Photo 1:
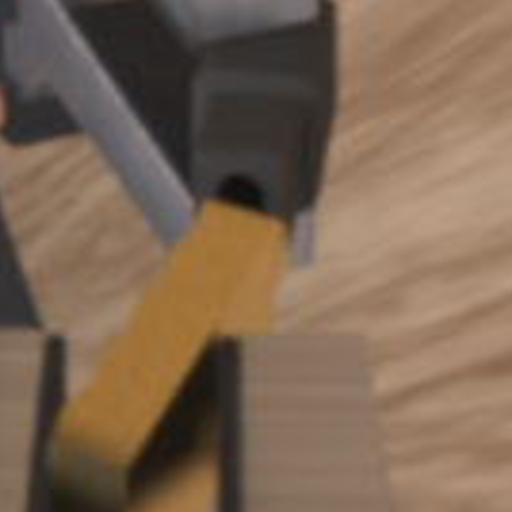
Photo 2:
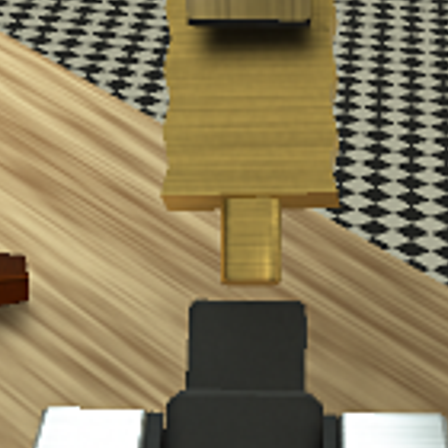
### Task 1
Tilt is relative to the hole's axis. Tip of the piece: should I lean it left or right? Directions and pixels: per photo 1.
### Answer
Left.
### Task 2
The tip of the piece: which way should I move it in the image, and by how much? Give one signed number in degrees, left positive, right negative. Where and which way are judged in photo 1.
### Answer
12°
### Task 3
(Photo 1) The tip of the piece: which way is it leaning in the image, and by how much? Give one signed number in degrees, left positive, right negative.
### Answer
-12°
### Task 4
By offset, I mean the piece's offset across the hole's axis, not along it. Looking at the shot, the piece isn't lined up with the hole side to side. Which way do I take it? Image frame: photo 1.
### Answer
Left
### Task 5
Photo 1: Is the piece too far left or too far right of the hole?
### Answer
right
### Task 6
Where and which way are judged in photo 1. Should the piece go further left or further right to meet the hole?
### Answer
left
